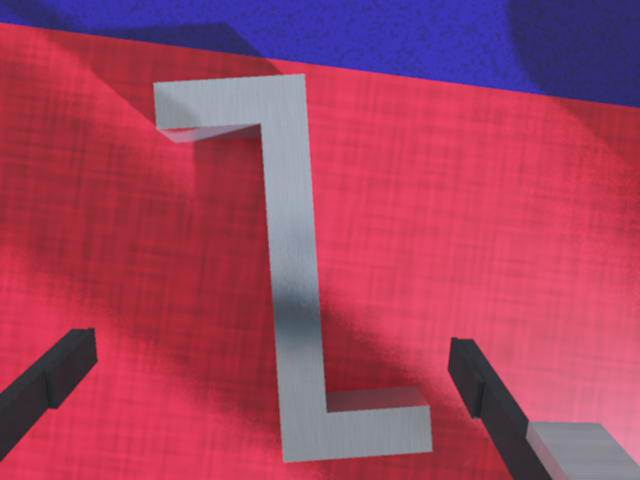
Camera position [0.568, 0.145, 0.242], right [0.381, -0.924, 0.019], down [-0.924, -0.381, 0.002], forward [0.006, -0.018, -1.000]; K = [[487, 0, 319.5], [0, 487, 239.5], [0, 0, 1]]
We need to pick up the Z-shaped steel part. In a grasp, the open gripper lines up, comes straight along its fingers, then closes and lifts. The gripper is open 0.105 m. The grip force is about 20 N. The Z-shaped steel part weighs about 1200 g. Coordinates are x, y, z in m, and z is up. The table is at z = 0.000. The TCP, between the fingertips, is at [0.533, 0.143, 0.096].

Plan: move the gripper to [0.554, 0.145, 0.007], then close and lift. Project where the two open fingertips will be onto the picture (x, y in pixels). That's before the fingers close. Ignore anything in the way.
[190, 261] and [408, 267]

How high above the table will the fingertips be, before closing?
0.007 m

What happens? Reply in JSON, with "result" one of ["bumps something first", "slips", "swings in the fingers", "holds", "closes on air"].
{"result": "holds"}
